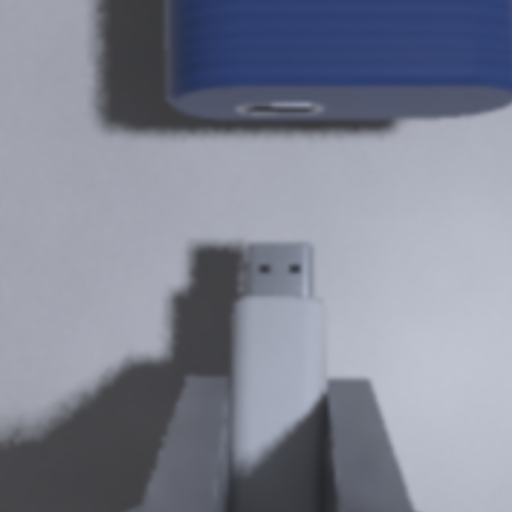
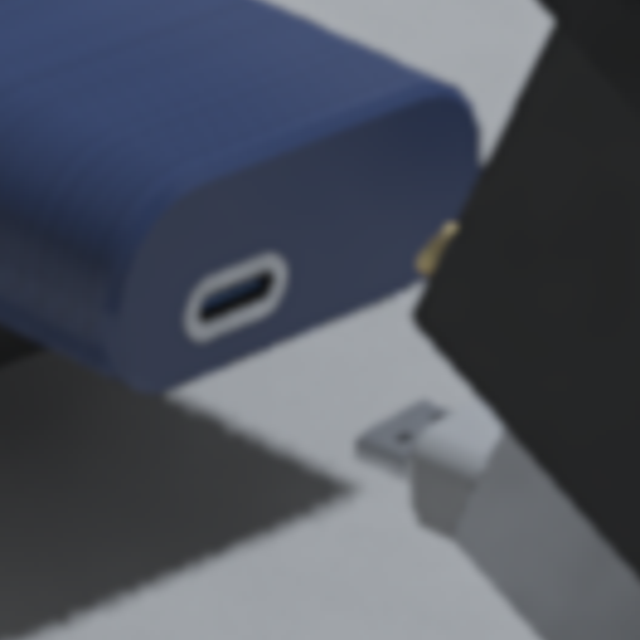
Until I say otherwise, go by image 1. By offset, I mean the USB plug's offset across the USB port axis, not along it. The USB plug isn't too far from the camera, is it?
Yes, it is.
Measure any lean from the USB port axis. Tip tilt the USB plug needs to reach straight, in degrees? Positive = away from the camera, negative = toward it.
-5°
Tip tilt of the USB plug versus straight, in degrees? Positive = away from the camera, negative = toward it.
+5°
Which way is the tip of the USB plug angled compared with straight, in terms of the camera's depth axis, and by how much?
Away from the camera, 5°
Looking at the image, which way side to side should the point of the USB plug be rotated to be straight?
Left
